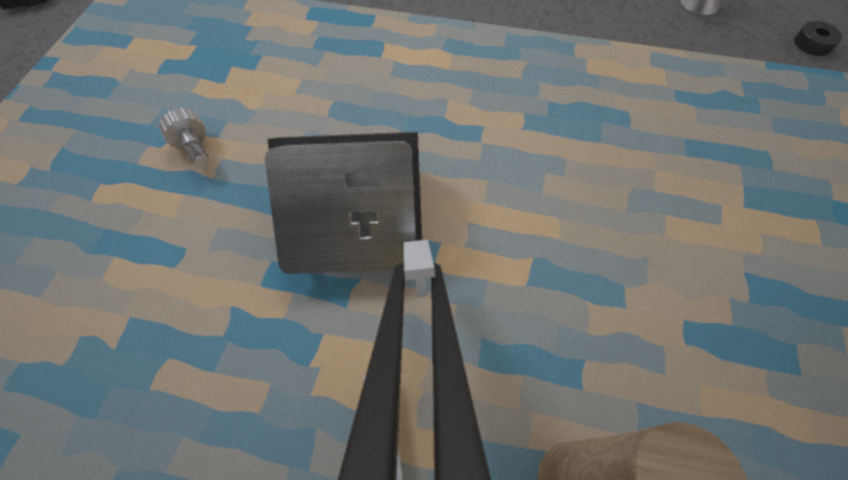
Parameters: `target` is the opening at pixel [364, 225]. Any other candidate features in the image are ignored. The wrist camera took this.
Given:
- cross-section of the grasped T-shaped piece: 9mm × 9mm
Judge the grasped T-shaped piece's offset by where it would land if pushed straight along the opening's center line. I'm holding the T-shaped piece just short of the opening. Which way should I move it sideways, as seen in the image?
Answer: Left.
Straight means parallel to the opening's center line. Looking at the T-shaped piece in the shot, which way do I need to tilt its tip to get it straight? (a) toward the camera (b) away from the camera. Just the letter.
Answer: a
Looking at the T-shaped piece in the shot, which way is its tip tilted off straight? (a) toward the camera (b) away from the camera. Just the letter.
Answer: b
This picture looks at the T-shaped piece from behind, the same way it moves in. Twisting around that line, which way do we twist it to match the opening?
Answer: Clockwise.
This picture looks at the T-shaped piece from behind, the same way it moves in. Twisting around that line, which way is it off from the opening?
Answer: Counterclockwise.
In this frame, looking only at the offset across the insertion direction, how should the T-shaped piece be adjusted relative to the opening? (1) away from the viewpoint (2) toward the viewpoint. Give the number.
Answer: 2
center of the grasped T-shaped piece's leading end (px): (417, 252)
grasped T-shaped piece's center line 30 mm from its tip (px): (420, 277)
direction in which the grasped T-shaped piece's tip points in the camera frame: [-0.05, -0.24, 0.97]
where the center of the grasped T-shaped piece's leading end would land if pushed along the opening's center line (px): (417, 247)
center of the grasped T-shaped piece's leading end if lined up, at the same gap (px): (362, 228)
